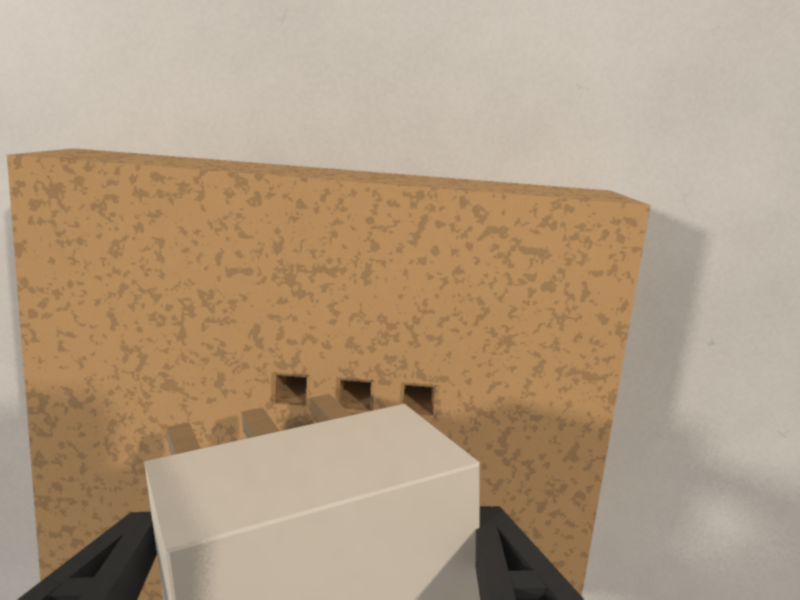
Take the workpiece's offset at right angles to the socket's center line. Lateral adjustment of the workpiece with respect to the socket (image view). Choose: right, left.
Right
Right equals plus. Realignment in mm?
15 mm
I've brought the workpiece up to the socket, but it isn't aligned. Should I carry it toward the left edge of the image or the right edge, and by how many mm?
The right edge, 15 mm
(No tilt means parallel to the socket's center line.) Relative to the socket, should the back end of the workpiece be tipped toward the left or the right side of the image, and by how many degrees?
Toward the left side, 25 degrees
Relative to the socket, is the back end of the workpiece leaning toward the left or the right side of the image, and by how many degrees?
Toward the right side, 25 degrees
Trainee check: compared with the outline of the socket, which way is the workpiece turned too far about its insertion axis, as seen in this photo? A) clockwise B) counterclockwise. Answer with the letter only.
B
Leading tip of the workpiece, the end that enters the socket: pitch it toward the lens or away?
Toward the lens
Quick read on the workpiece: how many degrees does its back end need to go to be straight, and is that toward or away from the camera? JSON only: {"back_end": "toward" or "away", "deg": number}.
{"back_end": "away", "deg": 11}
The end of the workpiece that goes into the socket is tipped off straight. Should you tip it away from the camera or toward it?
toward
